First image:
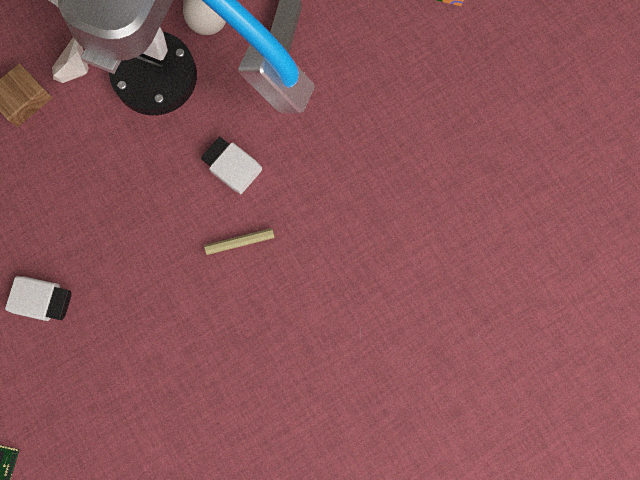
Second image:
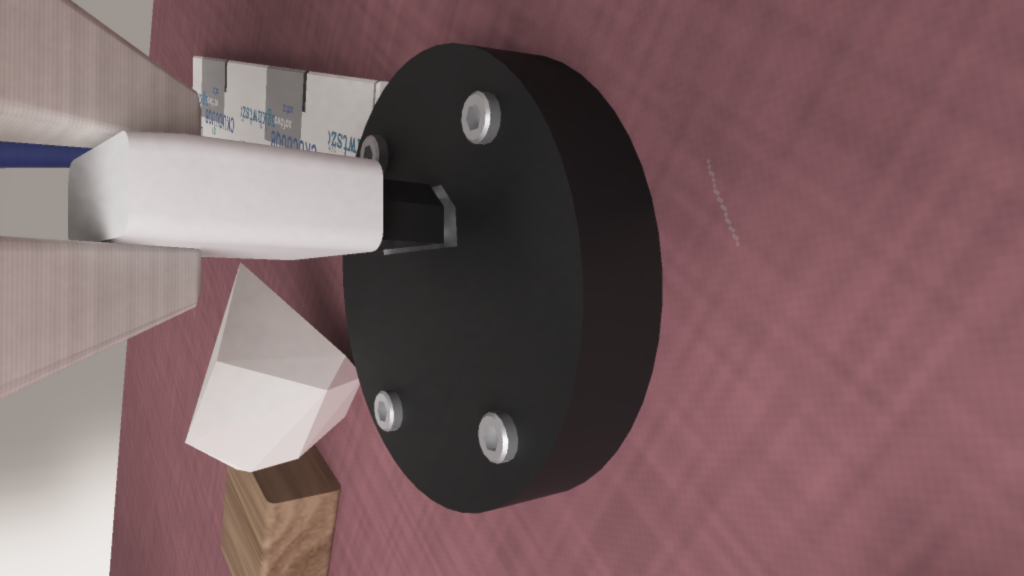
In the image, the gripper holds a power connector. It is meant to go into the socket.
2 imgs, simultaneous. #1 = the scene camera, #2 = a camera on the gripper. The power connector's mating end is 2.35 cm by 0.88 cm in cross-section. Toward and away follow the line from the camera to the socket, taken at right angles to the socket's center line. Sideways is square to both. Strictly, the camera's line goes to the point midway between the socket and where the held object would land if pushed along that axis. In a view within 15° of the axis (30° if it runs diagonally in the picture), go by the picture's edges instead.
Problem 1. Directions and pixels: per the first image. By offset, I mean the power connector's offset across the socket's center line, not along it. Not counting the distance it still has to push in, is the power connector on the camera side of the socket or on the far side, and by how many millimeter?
On the camera side, 0.8 mm.
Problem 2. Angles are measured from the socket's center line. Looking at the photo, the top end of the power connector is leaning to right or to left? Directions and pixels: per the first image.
right
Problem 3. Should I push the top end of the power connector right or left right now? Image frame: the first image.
Left
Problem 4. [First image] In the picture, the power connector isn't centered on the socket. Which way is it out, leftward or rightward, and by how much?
Rightward, 0.8 mm
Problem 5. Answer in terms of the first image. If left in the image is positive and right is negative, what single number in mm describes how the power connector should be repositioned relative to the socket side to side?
+0.8 mm
